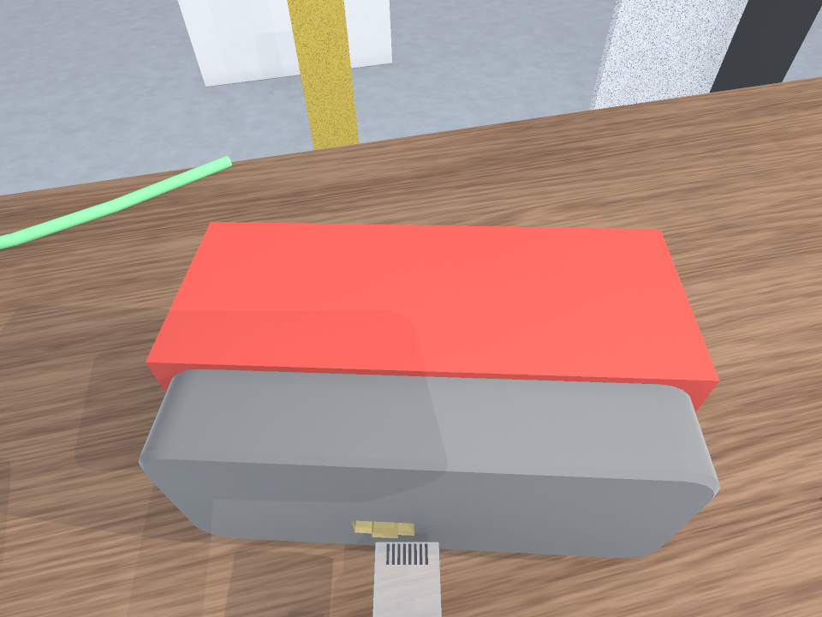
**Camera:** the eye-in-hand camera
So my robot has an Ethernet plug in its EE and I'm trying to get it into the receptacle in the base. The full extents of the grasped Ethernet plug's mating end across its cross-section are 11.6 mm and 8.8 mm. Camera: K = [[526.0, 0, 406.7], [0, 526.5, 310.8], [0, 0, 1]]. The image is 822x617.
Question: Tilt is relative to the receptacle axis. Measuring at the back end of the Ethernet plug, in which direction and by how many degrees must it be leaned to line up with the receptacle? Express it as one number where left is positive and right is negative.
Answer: +3°
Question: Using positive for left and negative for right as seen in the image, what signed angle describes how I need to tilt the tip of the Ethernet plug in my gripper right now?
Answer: -3°
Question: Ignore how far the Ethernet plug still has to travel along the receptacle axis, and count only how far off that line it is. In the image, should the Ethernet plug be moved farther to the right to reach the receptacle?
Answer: No
